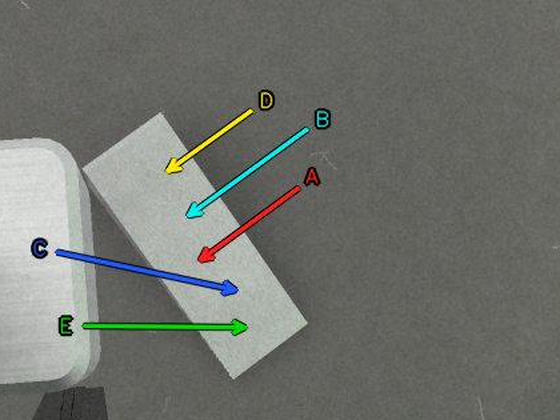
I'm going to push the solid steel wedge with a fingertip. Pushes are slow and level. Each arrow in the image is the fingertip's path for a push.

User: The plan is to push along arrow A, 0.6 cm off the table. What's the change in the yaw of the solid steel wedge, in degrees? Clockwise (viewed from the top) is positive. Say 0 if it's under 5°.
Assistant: 33
